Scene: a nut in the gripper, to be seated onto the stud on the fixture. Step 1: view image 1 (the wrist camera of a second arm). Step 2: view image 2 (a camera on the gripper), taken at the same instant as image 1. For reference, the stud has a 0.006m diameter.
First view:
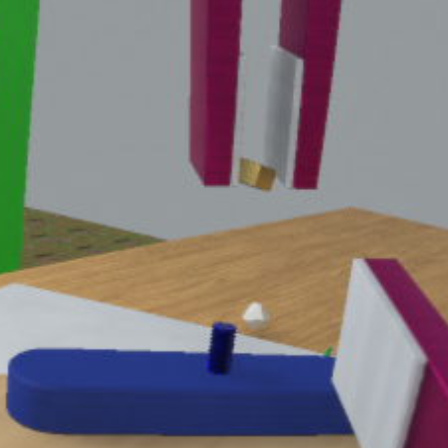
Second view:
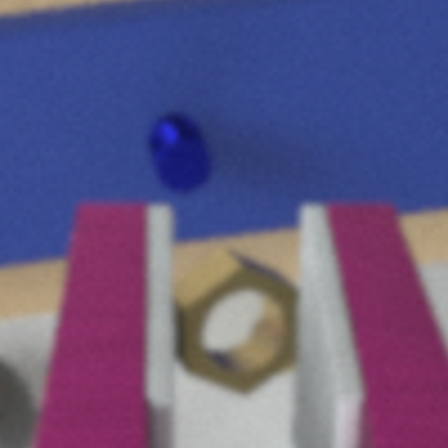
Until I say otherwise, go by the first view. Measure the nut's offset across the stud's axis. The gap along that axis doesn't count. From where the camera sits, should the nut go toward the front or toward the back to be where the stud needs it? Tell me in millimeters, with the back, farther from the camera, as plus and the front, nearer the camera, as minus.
+2.4 mm

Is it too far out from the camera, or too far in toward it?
Too far in toward the camera, 2.4 mm.

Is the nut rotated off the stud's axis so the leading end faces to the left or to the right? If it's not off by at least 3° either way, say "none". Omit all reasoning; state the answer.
left

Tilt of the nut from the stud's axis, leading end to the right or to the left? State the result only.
left

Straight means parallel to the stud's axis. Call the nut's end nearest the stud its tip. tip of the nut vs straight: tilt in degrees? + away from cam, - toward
-4°
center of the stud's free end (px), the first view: (224, 325)
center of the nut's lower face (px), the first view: (246, 184)
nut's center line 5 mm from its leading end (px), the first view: (253, 162)
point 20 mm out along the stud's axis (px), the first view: (236, 241)
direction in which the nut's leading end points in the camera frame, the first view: [-0.29, 0.91, 0.29]
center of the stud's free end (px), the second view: (184, 167)
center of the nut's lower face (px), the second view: (223, 311)
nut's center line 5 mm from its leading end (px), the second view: (244, 331)
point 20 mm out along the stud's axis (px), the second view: (204, 229)
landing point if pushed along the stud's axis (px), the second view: (185, 190)
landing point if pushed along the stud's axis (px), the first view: (227, 329)
